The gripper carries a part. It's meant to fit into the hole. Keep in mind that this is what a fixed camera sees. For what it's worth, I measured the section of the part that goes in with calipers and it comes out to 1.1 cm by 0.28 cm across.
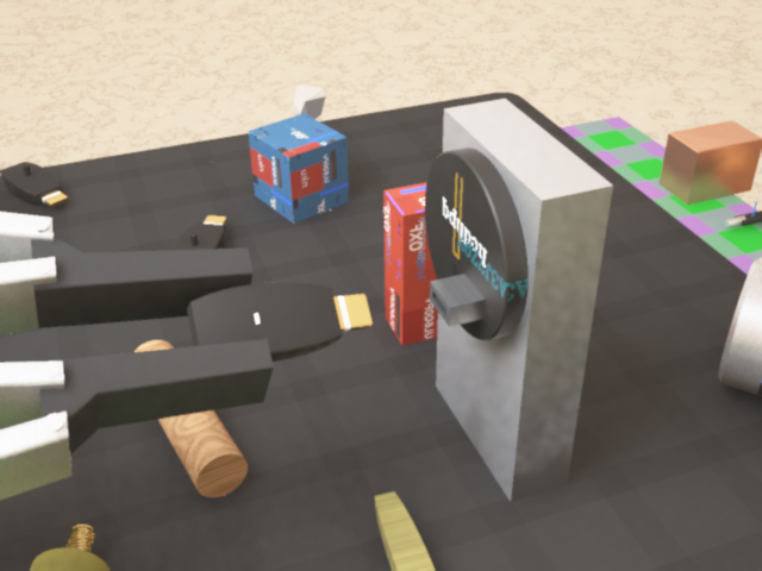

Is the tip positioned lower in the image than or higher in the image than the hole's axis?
higher

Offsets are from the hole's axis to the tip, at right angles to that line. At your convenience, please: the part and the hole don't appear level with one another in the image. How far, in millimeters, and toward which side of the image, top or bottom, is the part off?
Toward the top, 3 mm

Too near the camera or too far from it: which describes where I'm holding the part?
Too near the camera.

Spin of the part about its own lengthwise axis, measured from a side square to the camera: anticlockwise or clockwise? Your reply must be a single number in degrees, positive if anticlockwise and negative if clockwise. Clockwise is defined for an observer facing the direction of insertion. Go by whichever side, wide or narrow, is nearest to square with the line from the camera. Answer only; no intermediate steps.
17.2

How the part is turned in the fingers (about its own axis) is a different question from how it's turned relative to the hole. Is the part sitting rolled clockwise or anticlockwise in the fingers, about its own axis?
clockwise

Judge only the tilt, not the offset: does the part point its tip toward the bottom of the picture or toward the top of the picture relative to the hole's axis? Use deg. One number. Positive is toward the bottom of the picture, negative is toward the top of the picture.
5.9

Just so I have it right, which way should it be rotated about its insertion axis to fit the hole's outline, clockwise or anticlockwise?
Anticlockwise

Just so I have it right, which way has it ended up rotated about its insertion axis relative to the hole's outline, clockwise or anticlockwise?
Clockwise

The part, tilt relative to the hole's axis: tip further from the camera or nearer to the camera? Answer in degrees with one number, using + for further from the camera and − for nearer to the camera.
8.2
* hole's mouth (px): [439, 303]
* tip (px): [367, 310]
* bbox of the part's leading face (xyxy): [362, 294, 372, 326]
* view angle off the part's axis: 66.9 degrees
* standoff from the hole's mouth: 25 mm
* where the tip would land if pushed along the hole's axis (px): [439, 293]
